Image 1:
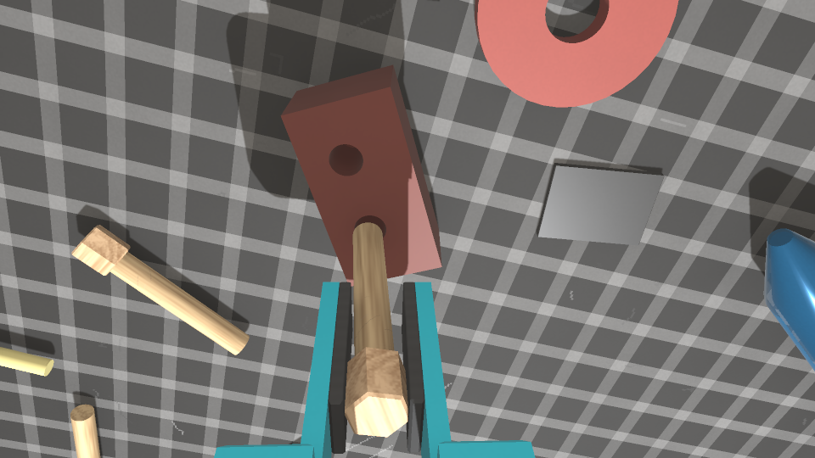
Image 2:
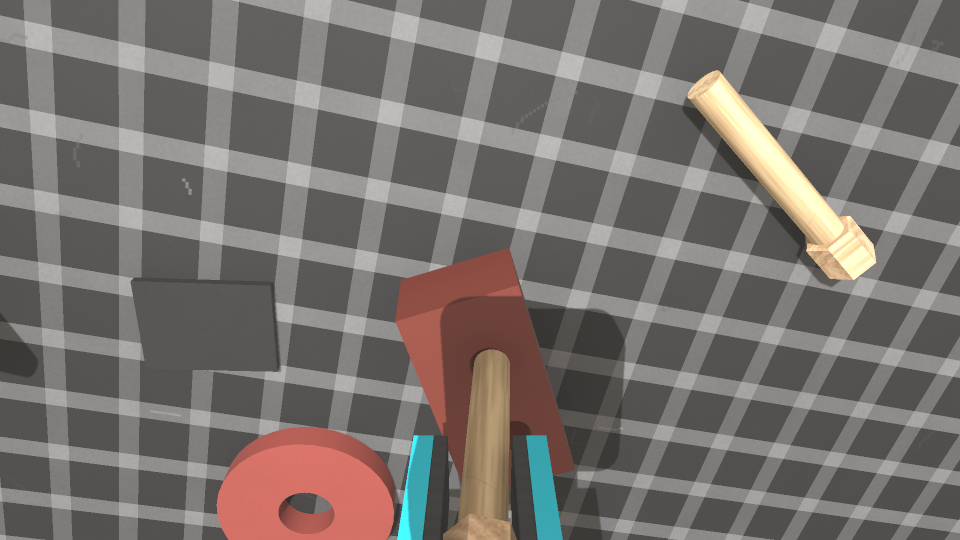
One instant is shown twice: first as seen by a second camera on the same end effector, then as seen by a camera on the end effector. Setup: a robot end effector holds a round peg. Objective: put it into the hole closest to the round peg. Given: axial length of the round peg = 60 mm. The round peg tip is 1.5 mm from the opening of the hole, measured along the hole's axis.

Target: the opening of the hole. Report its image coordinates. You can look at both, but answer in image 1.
(370, 229)
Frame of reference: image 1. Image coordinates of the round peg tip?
(367, 235)
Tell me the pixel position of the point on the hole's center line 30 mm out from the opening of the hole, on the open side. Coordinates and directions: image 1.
(360, 299)
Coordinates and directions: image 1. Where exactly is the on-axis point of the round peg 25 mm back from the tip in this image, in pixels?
(371, 293)
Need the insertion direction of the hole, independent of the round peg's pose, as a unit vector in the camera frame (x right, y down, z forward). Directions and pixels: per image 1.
[0.01, -0.51, 0.86]
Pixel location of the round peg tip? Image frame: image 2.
(492, 364)
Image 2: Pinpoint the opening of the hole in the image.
(488, 364)
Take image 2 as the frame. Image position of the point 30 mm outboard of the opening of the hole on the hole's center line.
(500, 457)
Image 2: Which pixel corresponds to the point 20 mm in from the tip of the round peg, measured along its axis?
(488, 422)
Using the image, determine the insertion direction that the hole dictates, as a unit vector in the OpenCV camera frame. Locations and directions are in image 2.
[-0.05, -0.41, 0.91]
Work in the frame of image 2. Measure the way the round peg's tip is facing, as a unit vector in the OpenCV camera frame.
[0.05, -0.41, 0.91]
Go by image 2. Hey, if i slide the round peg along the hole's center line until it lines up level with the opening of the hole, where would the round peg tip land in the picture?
(491, 361)
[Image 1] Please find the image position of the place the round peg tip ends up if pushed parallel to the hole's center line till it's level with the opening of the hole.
(368, 232)
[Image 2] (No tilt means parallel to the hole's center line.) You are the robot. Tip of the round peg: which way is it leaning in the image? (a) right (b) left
a
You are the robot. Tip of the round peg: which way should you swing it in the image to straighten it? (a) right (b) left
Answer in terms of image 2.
b
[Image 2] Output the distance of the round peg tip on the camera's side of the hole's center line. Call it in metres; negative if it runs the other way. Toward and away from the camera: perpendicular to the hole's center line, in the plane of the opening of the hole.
+0.0009
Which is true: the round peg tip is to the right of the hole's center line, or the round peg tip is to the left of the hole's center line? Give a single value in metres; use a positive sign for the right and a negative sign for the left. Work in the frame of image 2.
+0.0007
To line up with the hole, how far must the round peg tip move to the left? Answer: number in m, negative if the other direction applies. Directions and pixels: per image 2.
+0.0007
